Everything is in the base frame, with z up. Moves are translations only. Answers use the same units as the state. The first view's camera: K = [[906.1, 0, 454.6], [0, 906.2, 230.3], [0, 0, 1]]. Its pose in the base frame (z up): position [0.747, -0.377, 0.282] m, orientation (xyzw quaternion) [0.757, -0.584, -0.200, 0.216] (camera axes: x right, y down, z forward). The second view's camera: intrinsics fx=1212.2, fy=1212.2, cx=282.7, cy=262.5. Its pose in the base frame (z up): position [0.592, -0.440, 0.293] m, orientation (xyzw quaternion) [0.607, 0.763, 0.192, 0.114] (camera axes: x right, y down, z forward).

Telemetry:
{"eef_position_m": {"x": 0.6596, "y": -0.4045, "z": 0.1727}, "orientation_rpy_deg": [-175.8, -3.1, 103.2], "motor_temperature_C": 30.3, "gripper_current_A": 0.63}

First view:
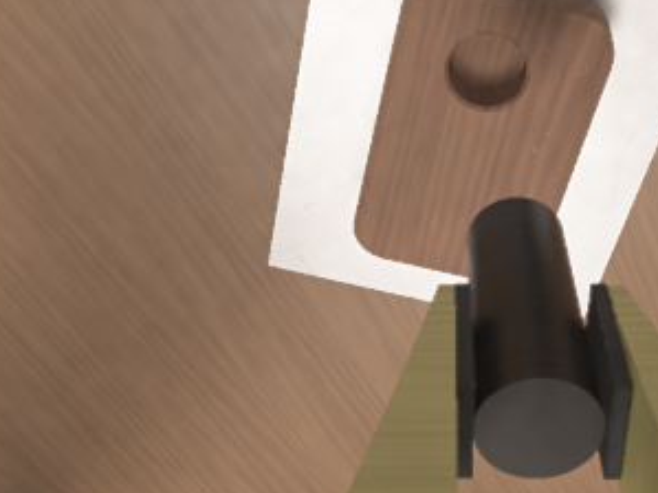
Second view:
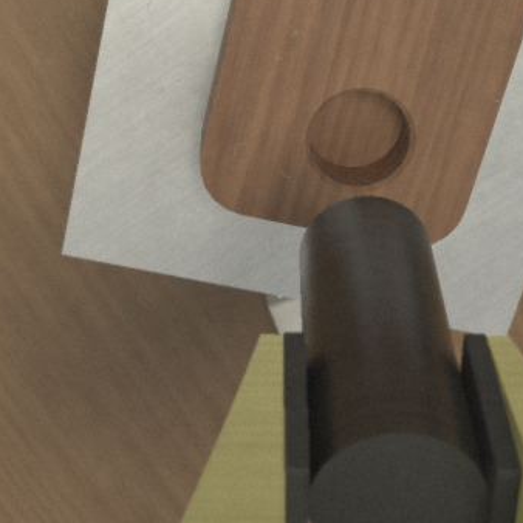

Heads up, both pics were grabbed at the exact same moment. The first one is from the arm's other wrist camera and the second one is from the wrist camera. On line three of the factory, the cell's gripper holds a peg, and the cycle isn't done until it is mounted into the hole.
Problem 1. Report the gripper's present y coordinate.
-0.4045
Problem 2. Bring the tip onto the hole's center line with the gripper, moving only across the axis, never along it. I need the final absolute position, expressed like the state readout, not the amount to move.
{"x": 0.6637, "y": -0.3966, "z": 0.1727}
